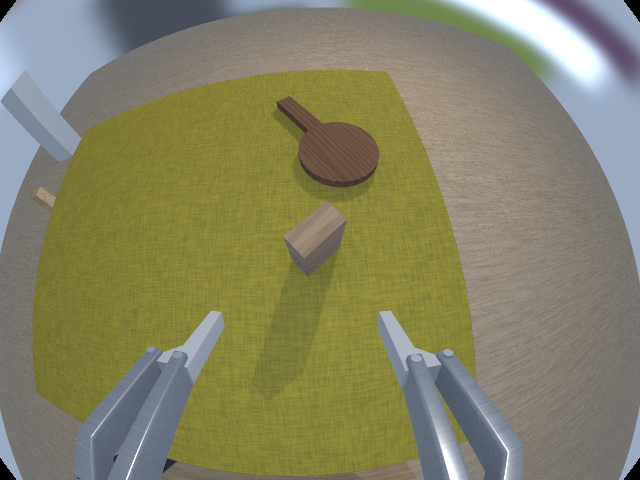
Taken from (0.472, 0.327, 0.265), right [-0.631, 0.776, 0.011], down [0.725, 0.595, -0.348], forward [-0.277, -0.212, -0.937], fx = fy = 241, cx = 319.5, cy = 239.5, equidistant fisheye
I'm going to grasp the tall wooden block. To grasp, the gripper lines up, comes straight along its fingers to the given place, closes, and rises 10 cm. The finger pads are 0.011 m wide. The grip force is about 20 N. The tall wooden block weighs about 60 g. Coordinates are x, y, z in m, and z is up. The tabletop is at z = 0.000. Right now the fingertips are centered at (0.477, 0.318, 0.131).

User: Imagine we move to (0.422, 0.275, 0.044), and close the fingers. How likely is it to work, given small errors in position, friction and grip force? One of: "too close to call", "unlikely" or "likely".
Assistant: too close to call

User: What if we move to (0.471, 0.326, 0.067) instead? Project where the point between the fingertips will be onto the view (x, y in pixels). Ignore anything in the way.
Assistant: (317, 324)

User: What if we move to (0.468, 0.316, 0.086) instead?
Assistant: (309, 313)

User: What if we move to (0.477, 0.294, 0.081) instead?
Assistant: (279, 303)

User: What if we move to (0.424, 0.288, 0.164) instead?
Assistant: (317, 193)

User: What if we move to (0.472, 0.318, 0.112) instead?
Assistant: (305, 317)

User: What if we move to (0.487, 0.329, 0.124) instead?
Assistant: (303, 347)

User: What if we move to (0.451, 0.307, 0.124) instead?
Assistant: (313, 277)

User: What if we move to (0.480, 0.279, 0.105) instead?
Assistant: (255, 289)
